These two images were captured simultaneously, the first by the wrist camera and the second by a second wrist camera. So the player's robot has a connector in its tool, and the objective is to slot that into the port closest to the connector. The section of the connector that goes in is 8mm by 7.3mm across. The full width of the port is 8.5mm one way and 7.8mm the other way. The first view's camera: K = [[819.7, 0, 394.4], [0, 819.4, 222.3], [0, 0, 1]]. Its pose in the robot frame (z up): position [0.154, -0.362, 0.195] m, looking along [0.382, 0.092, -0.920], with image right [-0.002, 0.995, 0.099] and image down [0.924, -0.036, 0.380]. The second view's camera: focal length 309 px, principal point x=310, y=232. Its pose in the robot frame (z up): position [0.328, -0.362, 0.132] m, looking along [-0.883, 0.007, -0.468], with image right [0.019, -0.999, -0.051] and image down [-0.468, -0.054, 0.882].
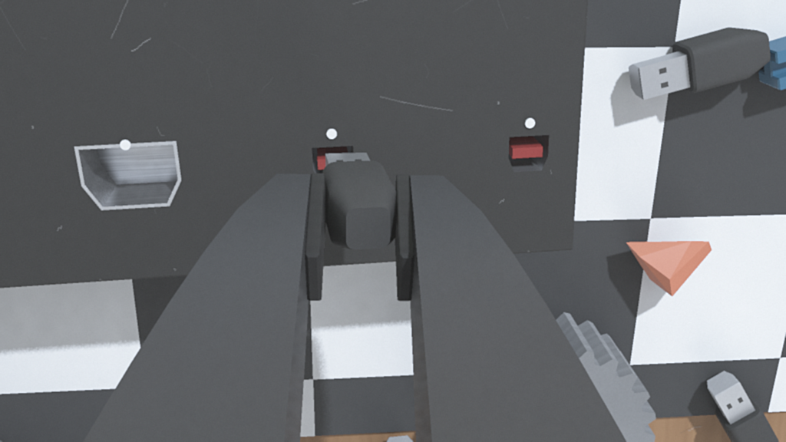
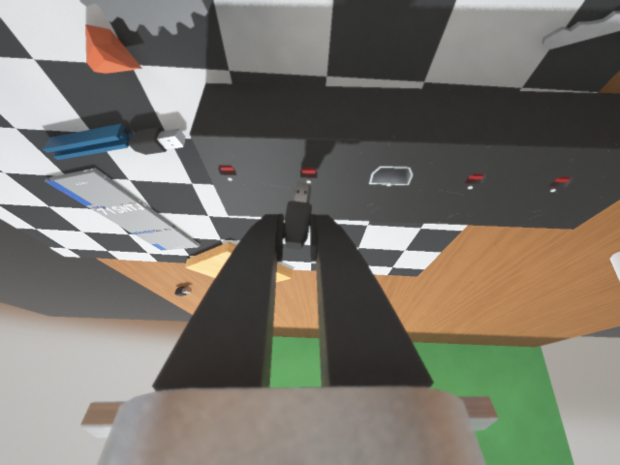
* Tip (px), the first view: x=345, y=170
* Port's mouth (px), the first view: x=333, y=164
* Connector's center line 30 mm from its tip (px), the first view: x=366, y=224
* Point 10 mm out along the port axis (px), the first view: x=335, y=181
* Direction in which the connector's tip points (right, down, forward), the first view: [-0.17, -0.35, 0.92]
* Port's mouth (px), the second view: x=308, y=173
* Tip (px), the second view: x=303, y=186
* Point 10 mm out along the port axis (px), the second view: x=307, y=189
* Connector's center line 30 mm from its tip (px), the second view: x=294, y=242
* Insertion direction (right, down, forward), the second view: [0.05, -0.88, 0.47]
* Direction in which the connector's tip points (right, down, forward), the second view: [0.12, -0.89, 0.44]
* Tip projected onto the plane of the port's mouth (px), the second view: x=304, y=174
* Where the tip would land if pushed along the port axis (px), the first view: x=344, y=159
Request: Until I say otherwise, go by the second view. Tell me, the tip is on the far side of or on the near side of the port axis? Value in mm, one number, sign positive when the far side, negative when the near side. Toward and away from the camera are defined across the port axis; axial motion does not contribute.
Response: 1.3
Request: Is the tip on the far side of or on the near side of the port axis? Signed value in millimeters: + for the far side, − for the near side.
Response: 1.3
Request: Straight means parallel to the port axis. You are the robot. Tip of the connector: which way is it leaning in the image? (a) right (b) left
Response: a
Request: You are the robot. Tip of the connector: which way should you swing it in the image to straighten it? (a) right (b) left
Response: b
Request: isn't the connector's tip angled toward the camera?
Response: yes
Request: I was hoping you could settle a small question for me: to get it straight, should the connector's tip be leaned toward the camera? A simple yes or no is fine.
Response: No
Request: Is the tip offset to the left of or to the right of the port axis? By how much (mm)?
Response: Left, 2.2 mm
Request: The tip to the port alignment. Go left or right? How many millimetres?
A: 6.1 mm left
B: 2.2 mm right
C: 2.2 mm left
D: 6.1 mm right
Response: B
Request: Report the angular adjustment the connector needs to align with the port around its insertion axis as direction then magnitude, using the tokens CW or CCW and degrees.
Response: CCW 3
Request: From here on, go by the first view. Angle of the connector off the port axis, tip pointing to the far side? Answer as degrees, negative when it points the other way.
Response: 1
